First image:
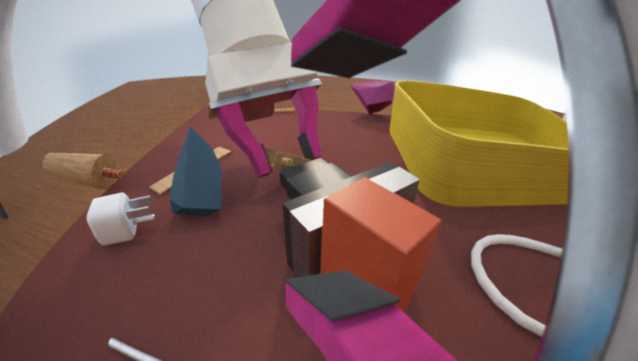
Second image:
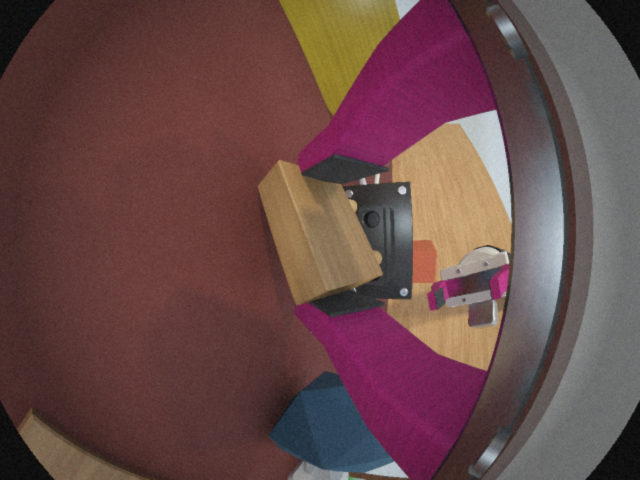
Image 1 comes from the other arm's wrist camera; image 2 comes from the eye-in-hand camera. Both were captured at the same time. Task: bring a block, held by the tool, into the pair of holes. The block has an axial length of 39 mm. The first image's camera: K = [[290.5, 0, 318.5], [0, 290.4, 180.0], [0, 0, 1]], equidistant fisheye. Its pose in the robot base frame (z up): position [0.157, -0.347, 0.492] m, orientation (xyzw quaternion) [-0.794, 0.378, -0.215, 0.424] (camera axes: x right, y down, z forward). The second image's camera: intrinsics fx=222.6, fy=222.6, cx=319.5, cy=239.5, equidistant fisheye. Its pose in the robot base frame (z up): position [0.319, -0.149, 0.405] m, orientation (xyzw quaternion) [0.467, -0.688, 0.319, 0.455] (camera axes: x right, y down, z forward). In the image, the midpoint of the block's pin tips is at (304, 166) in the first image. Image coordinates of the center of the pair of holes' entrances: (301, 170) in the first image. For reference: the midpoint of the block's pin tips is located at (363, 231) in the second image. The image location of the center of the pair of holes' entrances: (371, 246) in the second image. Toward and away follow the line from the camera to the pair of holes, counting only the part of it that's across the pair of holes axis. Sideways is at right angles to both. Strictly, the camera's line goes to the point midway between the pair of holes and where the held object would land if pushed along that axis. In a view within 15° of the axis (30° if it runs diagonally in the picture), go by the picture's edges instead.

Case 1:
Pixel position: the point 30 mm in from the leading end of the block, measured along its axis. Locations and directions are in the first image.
(287, 161)

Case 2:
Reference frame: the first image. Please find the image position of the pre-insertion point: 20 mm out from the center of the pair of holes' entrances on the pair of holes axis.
(286, 158)

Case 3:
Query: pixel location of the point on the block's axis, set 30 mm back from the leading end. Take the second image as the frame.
(309, 229)

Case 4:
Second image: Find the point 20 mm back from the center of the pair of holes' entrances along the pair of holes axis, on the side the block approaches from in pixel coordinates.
(362, 252)

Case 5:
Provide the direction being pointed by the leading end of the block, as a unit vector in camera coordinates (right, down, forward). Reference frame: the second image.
[0.66, -0.01, 0.75]

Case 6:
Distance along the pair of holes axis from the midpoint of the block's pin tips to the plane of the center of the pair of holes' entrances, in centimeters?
0.6 cm

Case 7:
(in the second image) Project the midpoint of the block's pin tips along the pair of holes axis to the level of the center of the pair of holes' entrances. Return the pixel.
(366, 231)

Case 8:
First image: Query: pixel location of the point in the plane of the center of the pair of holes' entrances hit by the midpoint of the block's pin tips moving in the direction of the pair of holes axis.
(309, 170)

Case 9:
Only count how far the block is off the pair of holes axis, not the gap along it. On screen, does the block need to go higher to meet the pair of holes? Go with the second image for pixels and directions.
No

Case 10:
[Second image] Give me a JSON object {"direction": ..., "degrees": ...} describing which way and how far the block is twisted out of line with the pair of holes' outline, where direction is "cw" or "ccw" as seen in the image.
{"direction": "ccw", "degrees": 28}

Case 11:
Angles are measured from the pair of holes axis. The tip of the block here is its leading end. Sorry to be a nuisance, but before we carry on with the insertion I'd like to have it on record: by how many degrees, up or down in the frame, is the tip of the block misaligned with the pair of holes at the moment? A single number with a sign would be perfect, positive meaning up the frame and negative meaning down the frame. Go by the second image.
-3°

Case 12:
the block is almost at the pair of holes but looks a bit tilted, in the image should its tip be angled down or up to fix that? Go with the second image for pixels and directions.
its tip should be angled up.

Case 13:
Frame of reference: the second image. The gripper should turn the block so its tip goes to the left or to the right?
So the tip goes to the left.

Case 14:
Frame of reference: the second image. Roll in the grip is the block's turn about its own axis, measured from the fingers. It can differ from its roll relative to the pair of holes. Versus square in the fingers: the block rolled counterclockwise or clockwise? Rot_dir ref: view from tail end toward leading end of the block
Counterclockwise
